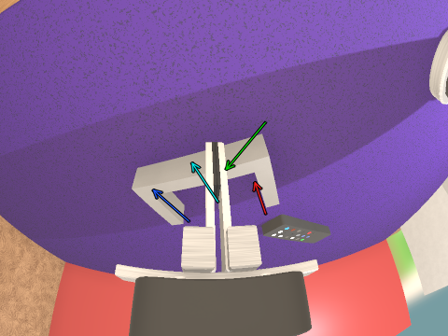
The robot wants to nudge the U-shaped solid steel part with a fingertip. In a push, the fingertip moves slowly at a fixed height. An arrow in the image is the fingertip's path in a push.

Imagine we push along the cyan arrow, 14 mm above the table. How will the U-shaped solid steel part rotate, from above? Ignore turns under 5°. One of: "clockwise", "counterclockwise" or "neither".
neither
